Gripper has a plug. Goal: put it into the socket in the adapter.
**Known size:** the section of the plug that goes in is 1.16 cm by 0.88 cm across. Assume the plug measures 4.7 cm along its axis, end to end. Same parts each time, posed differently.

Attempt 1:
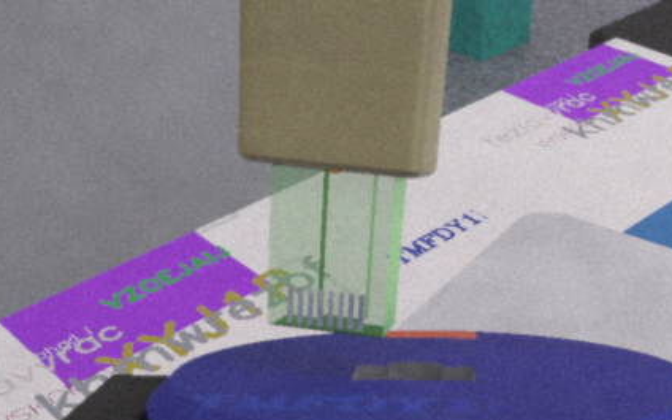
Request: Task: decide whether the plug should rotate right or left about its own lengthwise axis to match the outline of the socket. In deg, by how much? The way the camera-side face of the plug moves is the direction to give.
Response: Right, 7°
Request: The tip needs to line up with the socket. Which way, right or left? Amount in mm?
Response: Right, 8 mm
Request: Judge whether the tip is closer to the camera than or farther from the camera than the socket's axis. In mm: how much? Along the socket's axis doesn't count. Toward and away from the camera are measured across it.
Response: Farther, 1 mm
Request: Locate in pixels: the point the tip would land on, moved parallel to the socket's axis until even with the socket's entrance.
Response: (333,370)
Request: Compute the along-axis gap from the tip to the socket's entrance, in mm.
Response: 5 mm

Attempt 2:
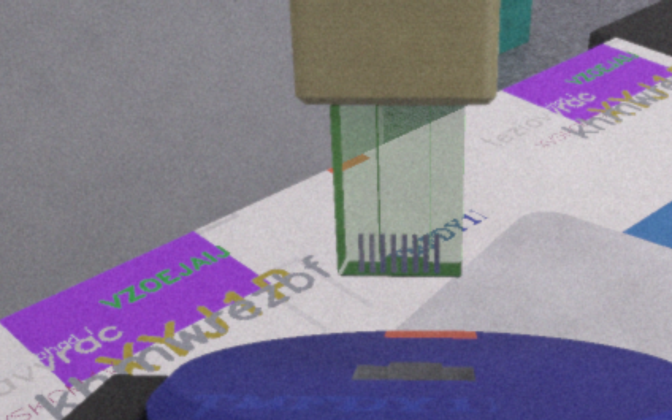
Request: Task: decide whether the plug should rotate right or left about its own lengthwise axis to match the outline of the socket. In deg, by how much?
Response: Right, 2°
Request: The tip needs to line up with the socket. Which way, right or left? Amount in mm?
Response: Right, 1 mm
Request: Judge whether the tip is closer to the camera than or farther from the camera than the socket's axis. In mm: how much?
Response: Closer, 1 mm
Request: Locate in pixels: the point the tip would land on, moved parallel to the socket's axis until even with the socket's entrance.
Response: (401,375)
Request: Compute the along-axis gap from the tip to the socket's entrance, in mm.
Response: 10 mm

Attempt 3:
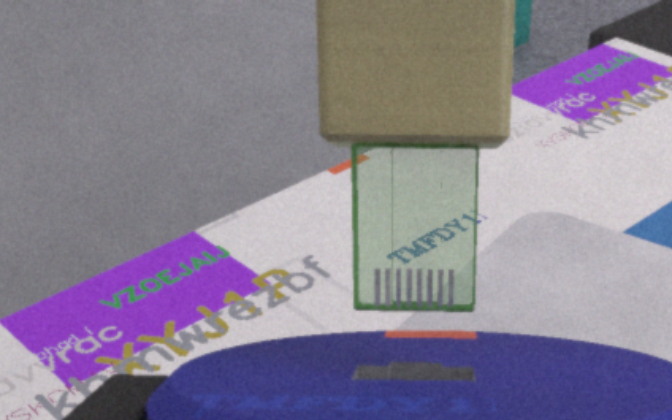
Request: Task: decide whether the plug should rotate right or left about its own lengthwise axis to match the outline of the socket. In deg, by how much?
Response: 0°
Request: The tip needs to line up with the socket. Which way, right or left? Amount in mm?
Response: 0 mm
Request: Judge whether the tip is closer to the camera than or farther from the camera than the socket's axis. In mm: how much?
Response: 0 mm
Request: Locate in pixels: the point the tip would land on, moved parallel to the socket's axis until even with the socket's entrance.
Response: (414,372)
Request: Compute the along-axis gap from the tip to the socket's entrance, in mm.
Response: 7 mm

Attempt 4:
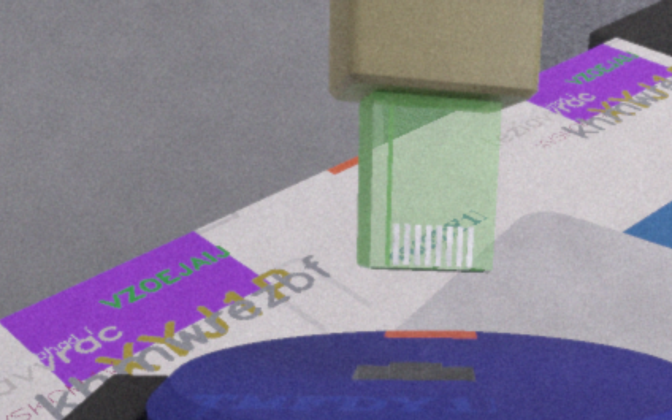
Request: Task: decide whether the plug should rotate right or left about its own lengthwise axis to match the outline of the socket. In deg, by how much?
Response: Left, 16°
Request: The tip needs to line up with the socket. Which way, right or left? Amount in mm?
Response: Left, 1 mm
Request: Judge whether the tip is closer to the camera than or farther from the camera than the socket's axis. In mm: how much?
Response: Closer, 3 mm
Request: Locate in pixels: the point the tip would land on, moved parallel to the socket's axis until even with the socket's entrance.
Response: (422,378)
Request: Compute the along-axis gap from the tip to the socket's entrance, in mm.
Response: 10 mm

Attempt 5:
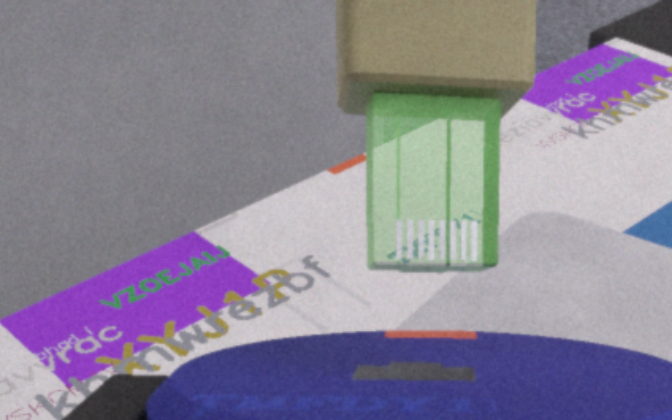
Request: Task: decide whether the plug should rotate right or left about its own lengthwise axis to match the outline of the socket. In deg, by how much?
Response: Left, 10°
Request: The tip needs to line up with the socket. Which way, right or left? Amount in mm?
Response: Left, 1 mm
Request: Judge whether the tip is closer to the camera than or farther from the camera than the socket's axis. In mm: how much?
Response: Closer, 2 mm
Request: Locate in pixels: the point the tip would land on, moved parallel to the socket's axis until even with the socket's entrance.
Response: (429,377)
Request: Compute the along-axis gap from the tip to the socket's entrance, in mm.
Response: 11 mm

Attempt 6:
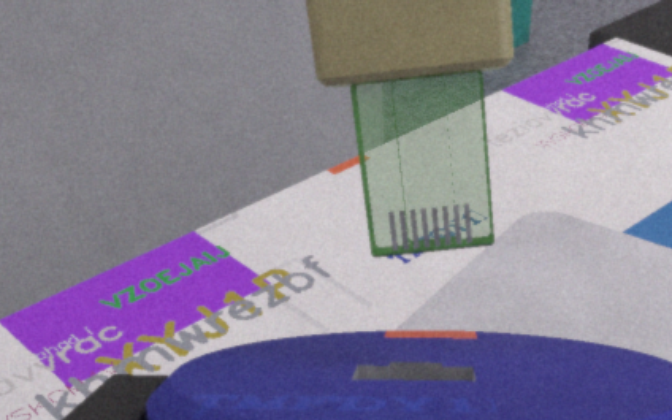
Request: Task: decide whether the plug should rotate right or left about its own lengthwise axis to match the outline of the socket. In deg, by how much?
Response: 0°
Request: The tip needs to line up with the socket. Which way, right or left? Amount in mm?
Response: Left, 2 mm
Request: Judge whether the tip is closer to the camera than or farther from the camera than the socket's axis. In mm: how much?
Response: 0 mm
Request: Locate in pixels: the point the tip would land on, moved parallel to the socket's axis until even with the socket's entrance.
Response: (431,372)
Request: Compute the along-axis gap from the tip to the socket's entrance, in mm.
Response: 12 mm

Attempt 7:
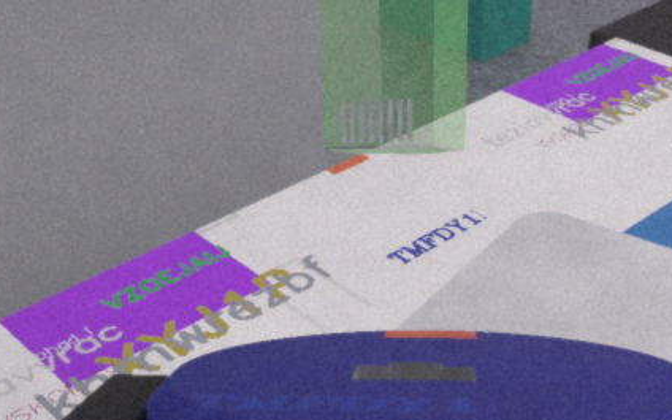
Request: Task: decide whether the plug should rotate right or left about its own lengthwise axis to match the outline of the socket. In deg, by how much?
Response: Right, 27°
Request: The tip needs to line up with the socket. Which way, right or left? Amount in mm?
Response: Right, 2 mm
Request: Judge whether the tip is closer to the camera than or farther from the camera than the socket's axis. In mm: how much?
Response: 0 mm
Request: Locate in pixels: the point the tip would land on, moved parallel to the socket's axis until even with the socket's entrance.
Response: (394,372)
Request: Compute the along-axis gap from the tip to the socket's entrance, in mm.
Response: 21 mm
